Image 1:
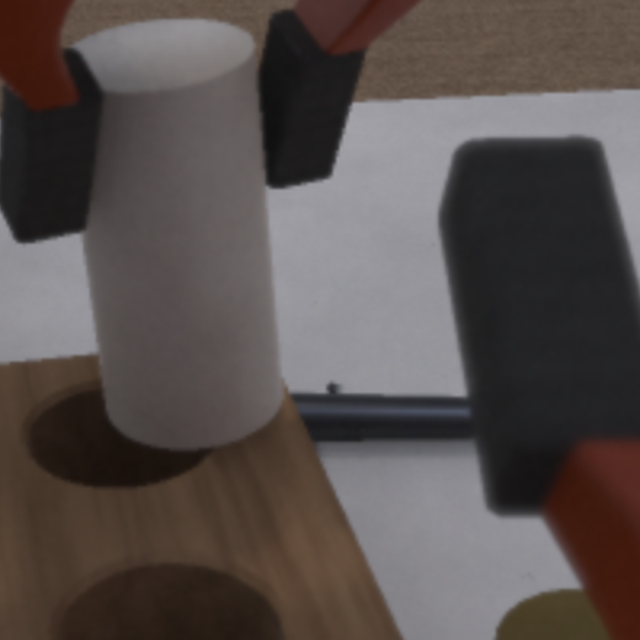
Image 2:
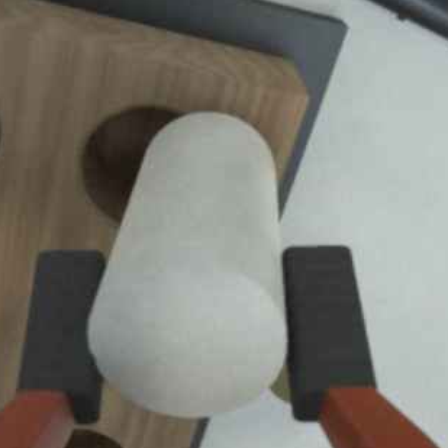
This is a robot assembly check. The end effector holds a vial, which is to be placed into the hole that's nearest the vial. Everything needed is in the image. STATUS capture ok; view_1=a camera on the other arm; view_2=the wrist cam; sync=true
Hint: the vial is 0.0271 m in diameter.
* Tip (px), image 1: (194, 402)
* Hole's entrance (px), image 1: (119, 429)
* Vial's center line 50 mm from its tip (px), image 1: (160, 101)
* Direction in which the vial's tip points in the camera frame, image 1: [0.13, 0.89, 0.43]
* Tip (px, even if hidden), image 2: (208, 174)
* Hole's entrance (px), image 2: (147, 173)
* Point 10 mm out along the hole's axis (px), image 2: (145, 194)
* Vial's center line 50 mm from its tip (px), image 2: (189, 313)
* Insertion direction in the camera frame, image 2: [0.02, -0.52, 0.85]
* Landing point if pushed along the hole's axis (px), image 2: (208, 171)
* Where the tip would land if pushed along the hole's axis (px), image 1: (194, 409)
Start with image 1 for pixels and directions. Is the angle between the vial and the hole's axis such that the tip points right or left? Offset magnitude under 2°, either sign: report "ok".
Right
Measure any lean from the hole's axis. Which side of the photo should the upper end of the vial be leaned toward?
The right.
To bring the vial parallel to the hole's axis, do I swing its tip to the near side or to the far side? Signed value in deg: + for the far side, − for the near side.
-2
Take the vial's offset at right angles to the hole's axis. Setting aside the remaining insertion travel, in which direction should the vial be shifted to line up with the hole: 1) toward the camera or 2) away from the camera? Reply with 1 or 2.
1
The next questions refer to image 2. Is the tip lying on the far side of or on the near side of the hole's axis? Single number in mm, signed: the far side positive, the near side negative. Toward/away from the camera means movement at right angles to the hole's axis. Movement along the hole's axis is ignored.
-0.7
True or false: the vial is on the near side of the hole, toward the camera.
True
